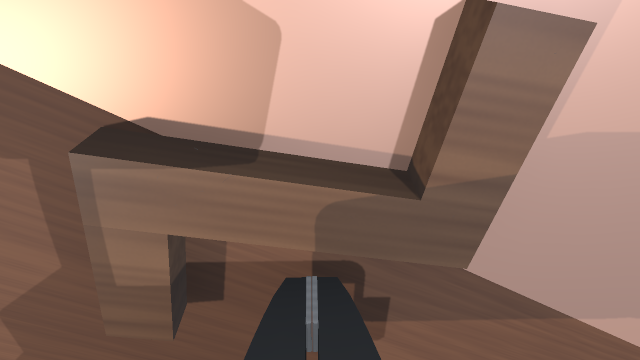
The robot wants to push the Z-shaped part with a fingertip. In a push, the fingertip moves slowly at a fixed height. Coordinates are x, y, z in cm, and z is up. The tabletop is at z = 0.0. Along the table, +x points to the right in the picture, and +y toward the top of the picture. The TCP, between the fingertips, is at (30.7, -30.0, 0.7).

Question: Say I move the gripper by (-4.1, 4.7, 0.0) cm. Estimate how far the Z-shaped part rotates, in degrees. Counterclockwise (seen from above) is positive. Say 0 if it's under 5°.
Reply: -22

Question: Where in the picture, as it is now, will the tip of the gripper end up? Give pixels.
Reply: (130, 150)

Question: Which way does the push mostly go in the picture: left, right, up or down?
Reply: left

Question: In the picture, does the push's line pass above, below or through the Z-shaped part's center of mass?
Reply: Below it
